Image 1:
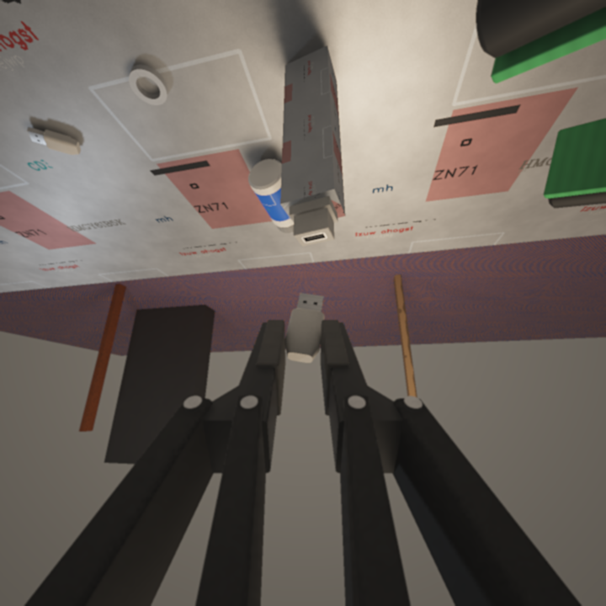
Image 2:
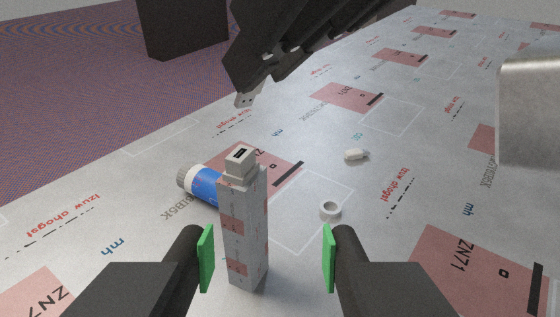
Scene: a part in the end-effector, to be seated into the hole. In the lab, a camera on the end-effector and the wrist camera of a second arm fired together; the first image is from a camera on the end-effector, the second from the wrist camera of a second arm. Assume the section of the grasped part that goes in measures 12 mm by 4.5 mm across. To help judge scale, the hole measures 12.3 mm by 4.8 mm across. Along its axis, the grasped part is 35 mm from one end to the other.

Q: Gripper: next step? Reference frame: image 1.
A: Swing the part's back end 8.7° to the right and 20.2° away from the viewer, pivoting on its tip. Roll it 21.9° anticlockwise, as seen from its back end. Move the part 1.9 mm to the right and 3.8 mm away from the viewer. Then push it straight in.
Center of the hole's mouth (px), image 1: [314, 237]
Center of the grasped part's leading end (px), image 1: [311, 297]
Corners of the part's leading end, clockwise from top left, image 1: [300, 292], [323, 295], [322, 301], [300, 298]
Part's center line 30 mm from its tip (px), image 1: [301, 347]
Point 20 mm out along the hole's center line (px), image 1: [314, 269]
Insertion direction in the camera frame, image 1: [0.00, -0.94, 0.34]
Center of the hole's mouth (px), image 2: [240, 153]
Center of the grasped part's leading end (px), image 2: [242, 105]
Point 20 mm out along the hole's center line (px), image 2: [238, 128]
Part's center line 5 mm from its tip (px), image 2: [244, 99]
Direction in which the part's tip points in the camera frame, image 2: [-0.35, 0.67, 0.66]
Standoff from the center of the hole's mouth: 37.9 mm
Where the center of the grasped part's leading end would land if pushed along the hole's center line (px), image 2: [245, 154]
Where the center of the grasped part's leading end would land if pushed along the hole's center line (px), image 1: [310, 234]
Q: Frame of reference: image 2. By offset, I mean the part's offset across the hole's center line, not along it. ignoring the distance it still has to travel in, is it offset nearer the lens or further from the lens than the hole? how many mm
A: nearer the lens, 1.9 mm
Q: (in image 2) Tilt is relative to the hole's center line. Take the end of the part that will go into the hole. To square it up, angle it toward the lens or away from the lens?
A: Toward the lens
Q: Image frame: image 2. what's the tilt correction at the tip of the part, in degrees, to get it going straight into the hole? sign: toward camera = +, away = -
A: +11.1°
